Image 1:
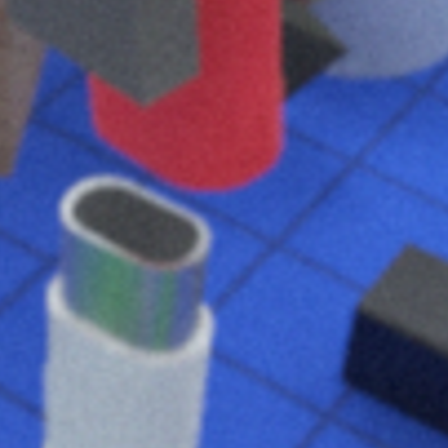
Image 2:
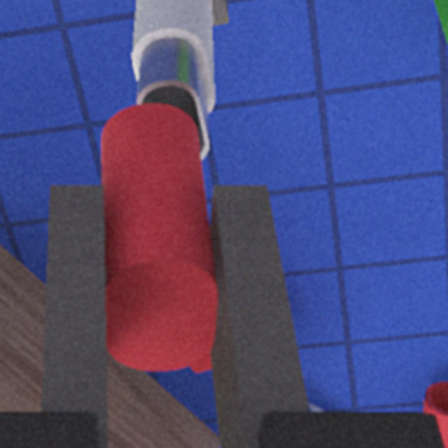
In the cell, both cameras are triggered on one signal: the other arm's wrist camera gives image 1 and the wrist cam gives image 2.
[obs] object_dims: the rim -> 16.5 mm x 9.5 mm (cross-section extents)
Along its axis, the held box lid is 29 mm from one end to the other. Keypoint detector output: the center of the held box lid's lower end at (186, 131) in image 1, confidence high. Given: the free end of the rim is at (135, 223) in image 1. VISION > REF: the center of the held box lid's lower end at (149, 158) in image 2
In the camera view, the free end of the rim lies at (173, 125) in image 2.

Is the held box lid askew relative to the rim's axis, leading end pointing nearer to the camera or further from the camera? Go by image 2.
Nearer
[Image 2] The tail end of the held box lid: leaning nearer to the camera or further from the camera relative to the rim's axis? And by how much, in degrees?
5° further
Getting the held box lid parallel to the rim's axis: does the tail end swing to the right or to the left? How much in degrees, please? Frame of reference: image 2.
4° left
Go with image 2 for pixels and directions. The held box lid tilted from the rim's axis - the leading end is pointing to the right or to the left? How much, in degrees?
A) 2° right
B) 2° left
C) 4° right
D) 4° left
D
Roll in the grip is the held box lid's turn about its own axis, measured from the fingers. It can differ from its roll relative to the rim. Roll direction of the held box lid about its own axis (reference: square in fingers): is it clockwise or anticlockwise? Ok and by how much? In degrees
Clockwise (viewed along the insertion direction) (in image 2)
2° anticlockwise
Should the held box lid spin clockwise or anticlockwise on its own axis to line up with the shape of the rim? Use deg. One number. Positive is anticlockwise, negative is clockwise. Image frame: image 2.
+13
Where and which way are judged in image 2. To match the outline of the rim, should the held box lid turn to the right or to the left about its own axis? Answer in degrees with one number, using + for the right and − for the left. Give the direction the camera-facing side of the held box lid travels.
-13
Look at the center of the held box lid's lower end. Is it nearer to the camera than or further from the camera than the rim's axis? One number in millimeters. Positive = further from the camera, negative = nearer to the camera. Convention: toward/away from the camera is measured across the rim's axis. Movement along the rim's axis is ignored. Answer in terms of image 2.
-3.1
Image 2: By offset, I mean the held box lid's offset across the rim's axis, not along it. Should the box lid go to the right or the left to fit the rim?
It should go to the right.
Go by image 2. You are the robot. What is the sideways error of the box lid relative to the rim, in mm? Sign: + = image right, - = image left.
-3.3 mm
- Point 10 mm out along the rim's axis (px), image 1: (139, 151)
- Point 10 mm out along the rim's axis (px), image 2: (172, 164)
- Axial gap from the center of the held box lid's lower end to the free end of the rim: 12.8 mm
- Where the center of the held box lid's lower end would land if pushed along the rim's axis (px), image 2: (151, 108)
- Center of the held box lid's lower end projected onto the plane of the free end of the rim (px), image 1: (178, 224)
